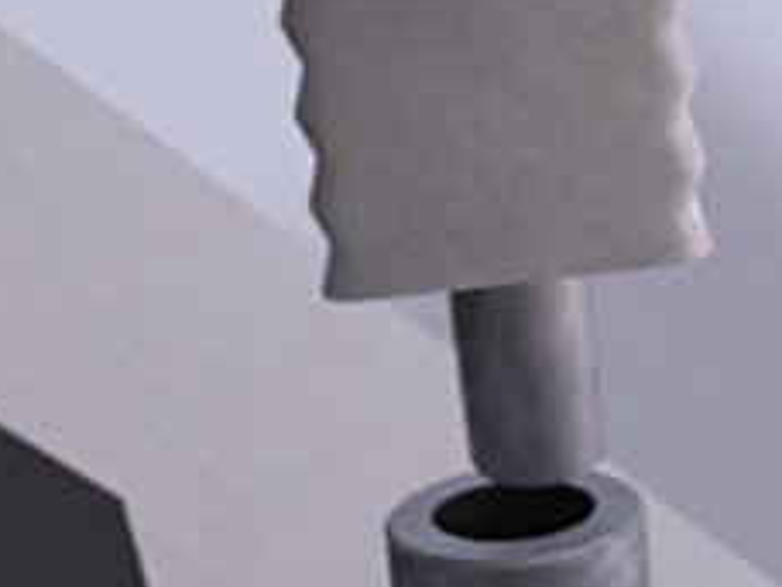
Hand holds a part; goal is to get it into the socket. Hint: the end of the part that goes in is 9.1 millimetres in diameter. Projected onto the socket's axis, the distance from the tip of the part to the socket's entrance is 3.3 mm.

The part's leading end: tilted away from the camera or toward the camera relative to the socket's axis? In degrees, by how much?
away, 8 degrees
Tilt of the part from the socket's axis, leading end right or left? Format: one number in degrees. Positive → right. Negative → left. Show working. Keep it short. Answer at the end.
Leading end at (539, 453)
20 mm back along its center line: (504, 167)
If it were straight, that would be at (511, 154)
The difference has a component of 8.7 px left
At about 15.98 px/mm, that's 8.7 / 15.98 = 0.5 mm
Its back end leans asin(0.5 / 20) = 1° that way, so its leading end points right
Answer: 1
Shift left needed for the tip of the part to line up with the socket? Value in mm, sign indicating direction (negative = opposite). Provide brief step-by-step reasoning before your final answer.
Leading end at (539, 453), socket at (513, 509)
Gap along the axis ≈ 3.3 mm
Pushed straight in, it lands at (543, 501)
Its miss has a component of 30.3 px right
Scale that way ≈ 15.25 px/mm
Offset = 30.3 / 15.25 = 2.0 mm
Answer: 2.0
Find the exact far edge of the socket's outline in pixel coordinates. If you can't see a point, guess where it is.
(511, 481)
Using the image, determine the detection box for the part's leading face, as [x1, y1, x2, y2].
[473, 422, 604, 486]
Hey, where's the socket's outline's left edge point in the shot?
(434, 516)
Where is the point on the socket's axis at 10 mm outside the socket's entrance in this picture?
(499, 363)
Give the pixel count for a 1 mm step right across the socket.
15.3
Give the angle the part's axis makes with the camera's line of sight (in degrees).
62 degrees
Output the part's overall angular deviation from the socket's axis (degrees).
9 degrees
